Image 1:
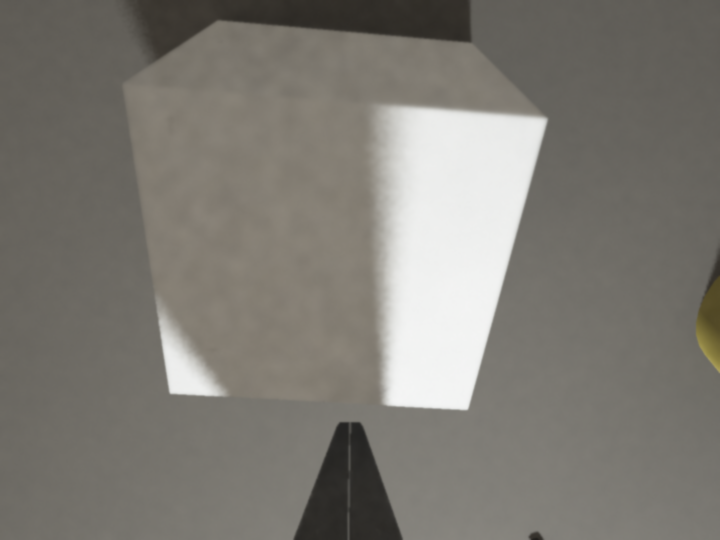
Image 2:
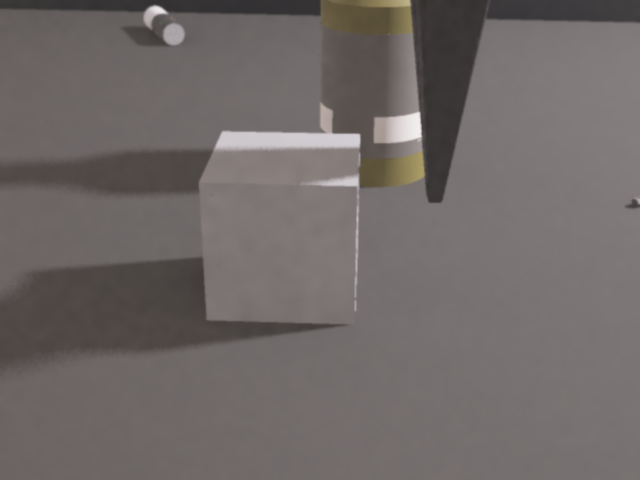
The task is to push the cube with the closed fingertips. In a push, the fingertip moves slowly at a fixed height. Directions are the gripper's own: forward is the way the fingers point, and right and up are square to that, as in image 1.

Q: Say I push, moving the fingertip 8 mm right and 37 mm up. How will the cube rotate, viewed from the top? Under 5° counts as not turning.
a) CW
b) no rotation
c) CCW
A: c

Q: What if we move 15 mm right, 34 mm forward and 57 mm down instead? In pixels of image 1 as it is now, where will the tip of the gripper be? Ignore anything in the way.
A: (391, 462)

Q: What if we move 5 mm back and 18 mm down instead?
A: (348, 494)
